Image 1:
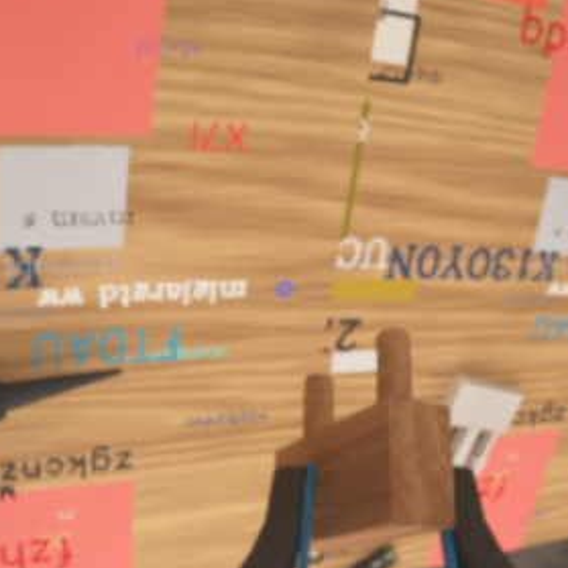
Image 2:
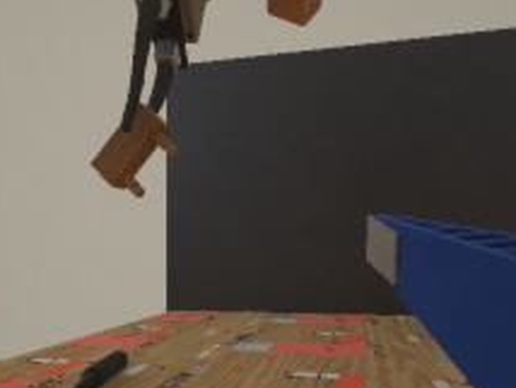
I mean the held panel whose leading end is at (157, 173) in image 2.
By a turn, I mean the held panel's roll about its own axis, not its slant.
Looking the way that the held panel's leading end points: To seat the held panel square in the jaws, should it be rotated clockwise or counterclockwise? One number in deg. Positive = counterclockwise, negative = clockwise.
29.9
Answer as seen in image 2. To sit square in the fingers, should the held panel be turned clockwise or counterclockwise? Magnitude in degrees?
Clockwise, 29.9°
